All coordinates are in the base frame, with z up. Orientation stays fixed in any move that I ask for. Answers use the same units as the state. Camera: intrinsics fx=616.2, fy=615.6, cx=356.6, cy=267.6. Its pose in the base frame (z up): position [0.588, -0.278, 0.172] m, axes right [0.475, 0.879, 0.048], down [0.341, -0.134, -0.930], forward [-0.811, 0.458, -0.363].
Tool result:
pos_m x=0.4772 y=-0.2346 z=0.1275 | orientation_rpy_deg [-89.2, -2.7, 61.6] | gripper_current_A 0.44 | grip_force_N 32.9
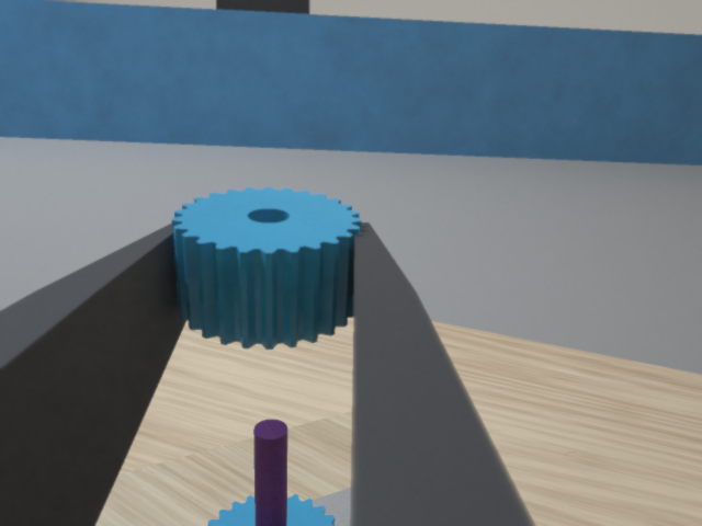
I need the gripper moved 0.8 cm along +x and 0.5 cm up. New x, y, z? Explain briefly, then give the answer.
Now at x=0.4772 y=-0.2346 z=0.1275
Move by x=0.0080 y=0.0000 z=0.0050
x: 0.4772 + 0.0080 = 0.4852
y: -0.2346 + 0.0000 = -0.2346
z: 0.1275 + 0.0050 = 0.1325
So: x=0.4852 y=-0.2346 z=0.1325
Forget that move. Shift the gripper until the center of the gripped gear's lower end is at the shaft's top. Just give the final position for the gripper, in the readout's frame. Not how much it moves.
x=0.4773 y=-0.2344 z=0.0978
